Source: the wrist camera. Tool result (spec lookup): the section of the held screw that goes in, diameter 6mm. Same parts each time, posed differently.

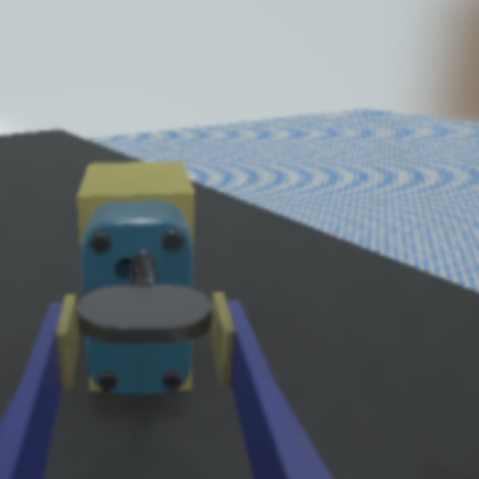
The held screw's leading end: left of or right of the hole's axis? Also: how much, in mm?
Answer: right, 4.2 mm
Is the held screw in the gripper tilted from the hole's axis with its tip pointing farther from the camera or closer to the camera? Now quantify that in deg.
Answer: closer, 1°
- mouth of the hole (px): [125, 269]
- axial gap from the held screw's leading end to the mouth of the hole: 10.4 mm

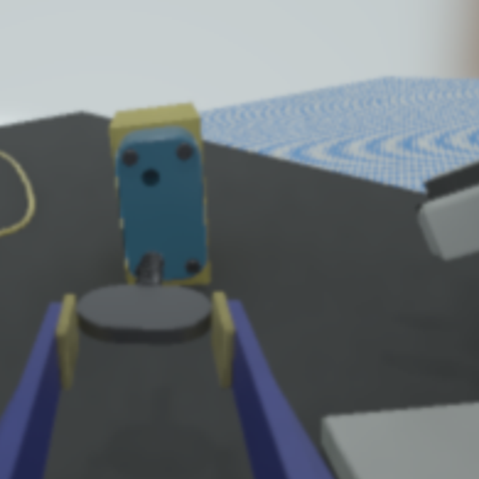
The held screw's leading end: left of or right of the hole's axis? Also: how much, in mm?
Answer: right, 0.2 mm
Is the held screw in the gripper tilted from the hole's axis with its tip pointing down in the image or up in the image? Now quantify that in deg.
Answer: 0°
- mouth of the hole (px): [150, 177]
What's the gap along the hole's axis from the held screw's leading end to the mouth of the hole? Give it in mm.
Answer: Hard to tell from nearly end-on: roughly 59 to 80 mm. A look from the side would settle it.

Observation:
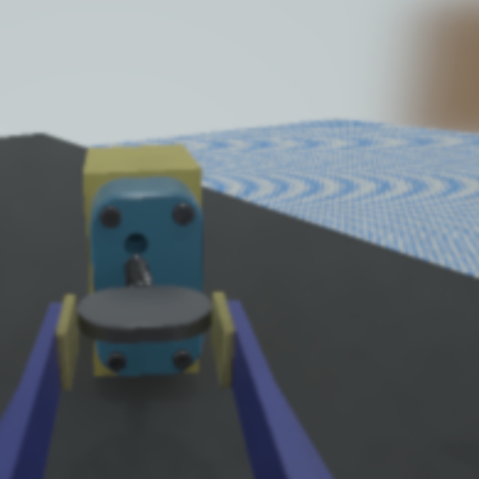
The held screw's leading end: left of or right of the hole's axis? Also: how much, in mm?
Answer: left, 0.7 mm
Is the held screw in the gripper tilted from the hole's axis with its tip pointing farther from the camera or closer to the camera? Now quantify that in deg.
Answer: 0°
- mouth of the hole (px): [136, 244]
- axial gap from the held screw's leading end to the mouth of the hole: 10.0 mm

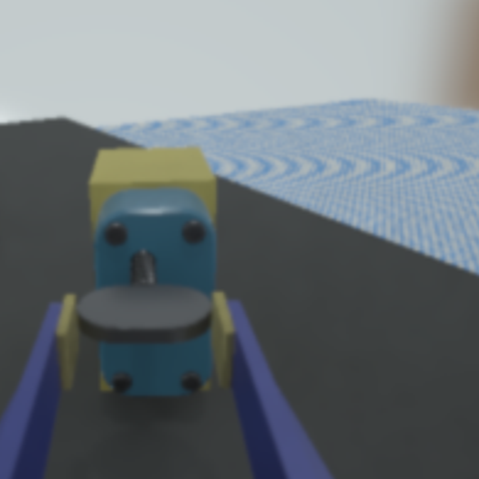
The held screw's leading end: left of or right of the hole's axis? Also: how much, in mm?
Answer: 0.0 mm
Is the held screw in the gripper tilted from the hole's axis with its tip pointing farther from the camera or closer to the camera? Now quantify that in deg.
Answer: 0°
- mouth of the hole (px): [143, 262]
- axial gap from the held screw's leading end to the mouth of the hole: 0.1 mm

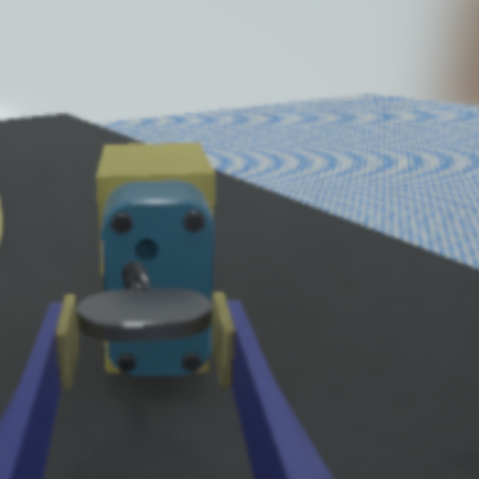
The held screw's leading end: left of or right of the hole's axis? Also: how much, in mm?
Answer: left, 3.3 mm
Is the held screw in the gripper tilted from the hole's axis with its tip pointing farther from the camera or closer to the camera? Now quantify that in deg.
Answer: farther, 5°
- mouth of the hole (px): [146, 250]
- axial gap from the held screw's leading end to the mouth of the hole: 11.4 mm
